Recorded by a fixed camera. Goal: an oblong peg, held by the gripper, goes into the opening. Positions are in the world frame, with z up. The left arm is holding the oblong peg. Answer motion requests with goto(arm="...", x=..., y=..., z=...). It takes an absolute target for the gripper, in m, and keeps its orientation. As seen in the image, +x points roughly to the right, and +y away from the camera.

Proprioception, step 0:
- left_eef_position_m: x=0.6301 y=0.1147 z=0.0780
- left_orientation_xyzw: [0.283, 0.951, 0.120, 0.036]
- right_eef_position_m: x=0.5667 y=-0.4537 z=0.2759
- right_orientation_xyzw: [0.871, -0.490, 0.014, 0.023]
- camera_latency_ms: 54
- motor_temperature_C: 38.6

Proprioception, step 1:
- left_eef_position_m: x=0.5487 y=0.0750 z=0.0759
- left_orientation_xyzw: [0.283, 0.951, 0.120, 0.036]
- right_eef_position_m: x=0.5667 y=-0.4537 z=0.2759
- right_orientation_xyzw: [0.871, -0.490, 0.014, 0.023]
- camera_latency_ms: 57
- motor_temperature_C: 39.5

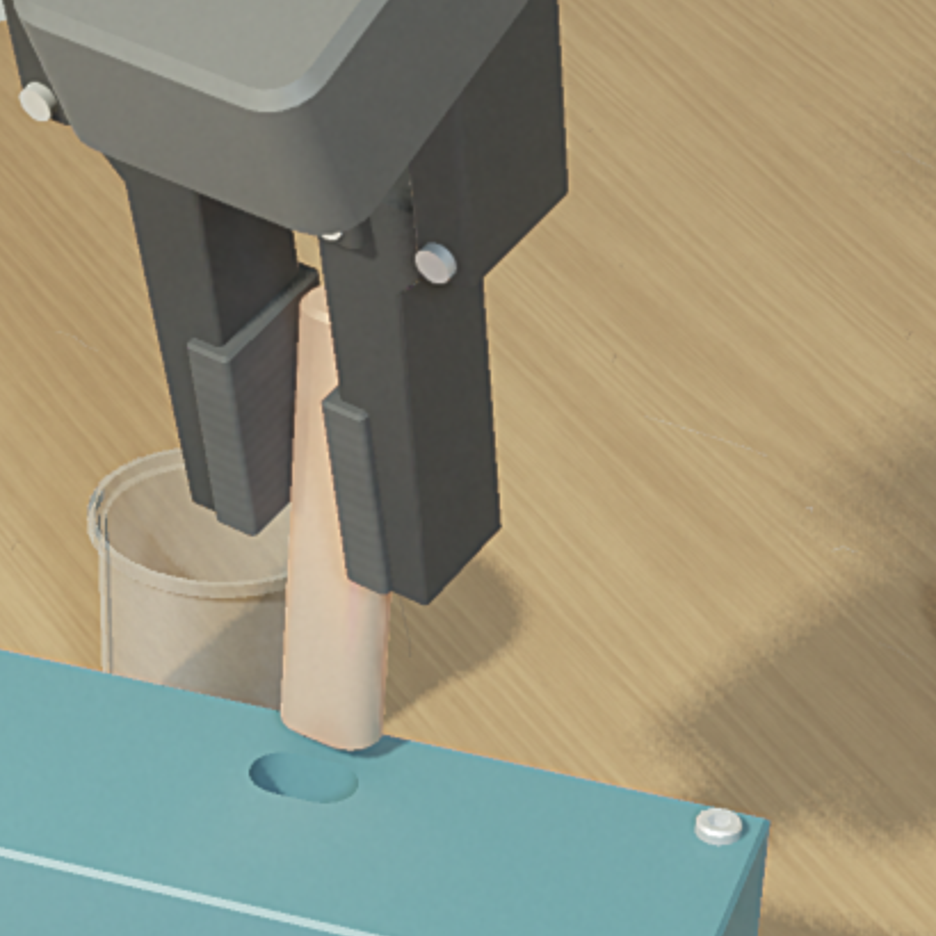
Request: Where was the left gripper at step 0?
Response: x=0.6301 y=0.1147 z=0.0780
